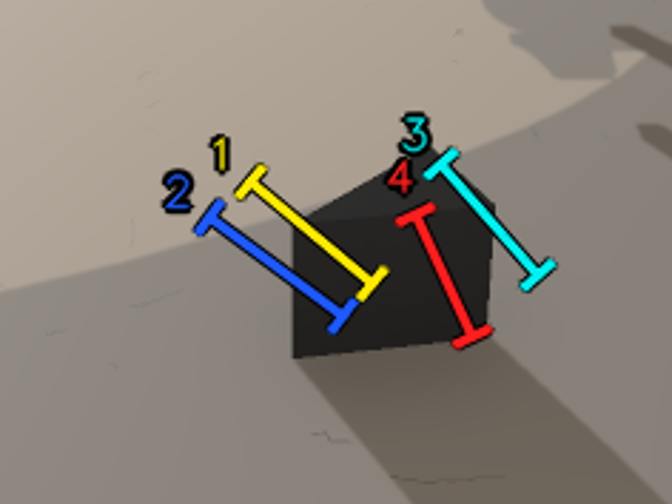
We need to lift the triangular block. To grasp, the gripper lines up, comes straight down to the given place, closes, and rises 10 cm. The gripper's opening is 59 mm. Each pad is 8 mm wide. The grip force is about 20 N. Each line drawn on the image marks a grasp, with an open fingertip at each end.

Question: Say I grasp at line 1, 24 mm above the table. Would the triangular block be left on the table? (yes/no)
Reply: no
